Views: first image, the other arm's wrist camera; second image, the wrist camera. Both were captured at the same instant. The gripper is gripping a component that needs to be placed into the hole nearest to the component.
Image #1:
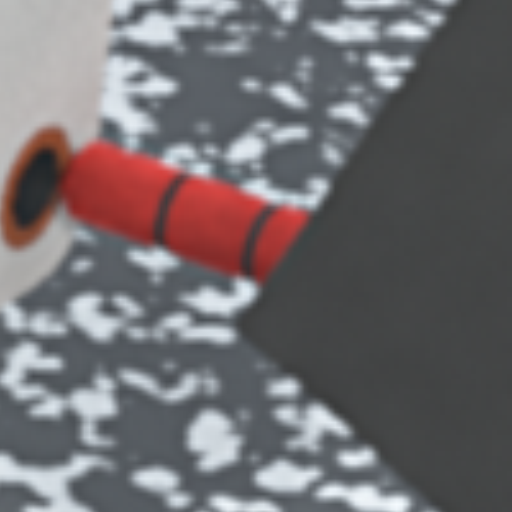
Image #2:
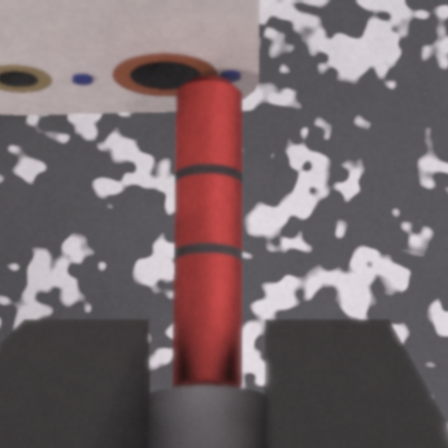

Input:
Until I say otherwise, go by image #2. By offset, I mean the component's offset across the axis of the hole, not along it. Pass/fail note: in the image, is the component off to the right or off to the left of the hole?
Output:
Off to the right

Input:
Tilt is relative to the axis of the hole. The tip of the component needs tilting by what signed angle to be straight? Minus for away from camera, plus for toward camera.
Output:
+2°

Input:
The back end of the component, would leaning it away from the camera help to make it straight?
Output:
Yes

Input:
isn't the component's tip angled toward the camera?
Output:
no
